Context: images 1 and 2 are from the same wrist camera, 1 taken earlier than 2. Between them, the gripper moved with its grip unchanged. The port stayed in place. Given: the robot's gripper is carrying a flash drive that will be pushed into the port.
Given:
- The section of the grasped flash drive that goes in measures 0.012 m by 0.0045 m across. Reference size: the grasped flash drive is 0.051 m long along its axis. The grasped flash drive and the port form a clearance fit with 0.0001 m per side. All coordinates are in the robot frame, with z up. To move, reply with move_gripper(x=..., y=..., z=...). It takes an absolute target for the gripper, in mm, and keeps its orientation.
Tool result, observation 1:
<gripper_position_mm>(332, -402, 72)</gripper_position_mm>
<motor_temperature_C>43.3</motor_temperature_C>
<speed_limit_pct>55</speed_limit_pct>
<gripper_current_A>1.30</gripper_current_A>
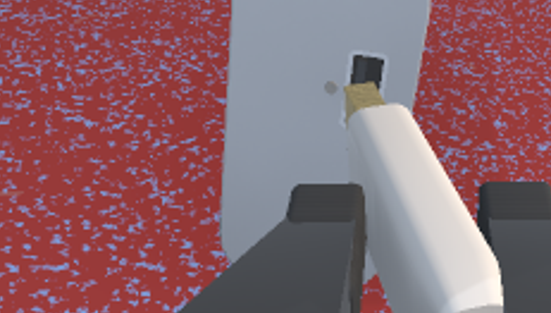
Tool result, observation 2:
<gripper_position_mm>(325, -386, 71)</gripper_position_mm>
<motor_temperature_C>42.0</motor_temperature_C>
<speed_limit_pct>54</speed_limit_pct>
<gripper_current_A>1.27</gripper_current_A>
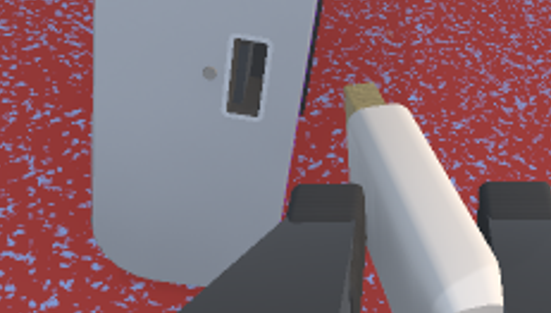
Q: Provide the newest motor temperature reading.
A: 42.0 C
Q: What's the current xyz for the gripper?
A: (325, -386, 71)
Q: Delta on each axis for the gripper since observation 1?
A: (-7, 16, -1)
